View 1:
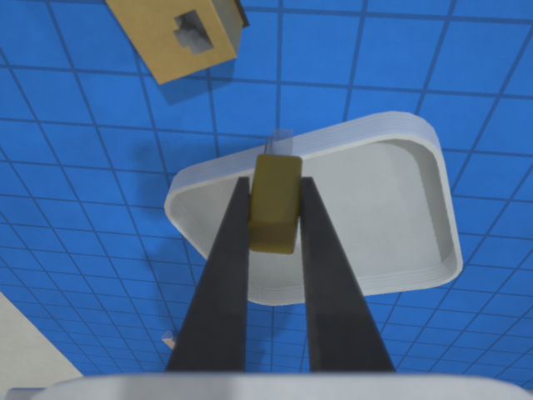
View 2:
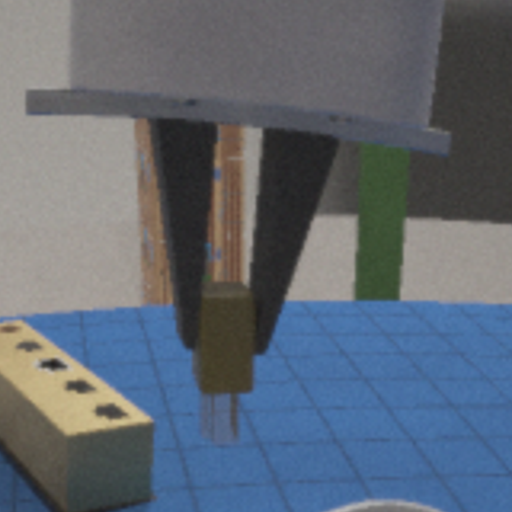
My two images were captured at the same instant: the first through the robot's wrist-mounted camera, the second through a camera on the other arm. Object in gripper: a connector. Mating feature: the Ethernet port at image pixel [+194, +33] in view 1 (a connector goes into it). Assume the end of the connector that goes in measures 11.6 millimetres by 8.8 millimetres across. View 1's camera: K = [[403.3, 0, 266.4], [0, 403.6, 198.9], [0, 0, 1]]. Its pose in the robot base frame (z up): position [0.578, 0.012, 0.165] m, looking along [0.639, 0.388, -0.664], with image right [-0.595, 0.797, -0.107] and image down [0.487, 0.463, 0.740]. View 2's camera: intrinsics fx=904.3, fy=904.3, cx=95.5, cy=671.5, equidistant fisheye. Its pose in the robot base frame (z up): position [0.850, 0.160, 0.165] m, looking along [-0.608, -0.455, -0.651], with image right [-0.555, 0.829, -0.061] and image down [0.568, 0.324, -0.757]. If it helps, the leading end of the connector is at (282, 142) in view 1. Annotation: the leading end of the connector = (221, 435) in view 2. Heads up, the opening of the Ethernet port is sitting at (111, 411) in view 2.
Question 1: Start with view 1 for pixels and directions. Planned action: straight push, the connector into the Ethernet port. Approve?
No. Swing the connector's back end 4 degrees to the right, pivoting on its leading end. Turn it 21 degrees anticlockwise, as seen from its back end. Shift the connector 32.2 mm to the left and 29.0 mm toward the viewer. Then slide it straight in.
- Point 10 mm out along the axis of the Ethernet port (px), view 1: (188, 49)
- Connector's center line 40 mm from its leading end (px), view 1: (272, 235)
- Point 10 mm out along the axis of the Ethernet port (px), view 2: (112, 380)
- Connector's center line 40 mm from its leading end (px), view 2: (223, 292)
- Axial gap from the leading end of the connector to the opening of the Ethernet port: 7.2 mm
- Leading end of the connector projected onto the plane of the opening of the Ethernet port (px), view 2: (219, 459)
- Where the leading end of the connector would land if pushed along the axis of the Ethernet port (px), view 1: (283, 129)
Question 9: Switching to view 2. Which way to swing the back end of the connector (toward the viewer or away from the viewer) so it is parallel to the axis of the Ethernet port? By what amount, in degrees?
Away, 2 degrees
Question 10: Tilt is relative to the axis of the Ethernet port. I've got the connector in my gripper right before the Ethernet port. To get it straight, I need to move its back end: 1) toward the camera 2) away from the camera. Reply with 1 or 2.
2
